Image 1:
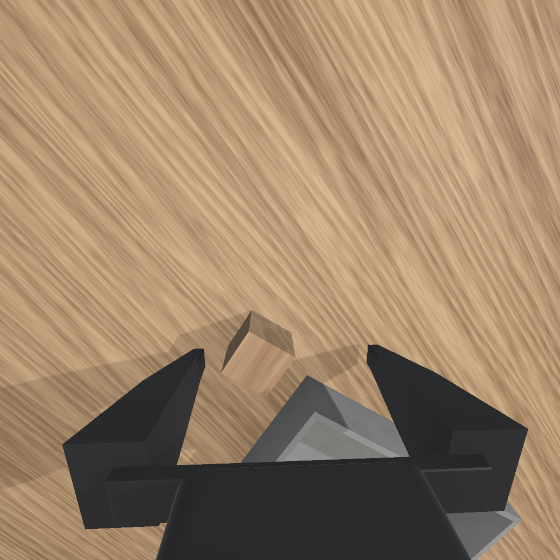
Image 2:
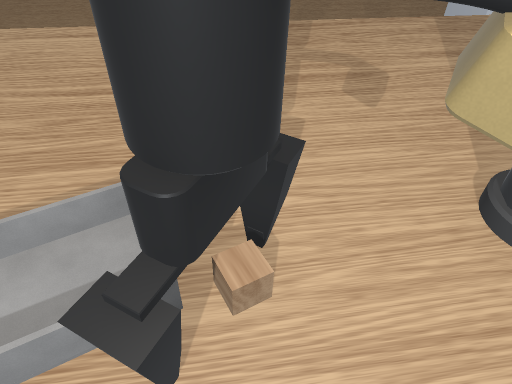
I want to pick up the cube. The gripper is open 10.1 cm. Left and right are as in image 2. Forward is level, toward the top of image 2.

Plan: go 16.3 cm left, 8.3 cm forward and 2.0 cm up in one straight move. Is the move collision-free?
No.
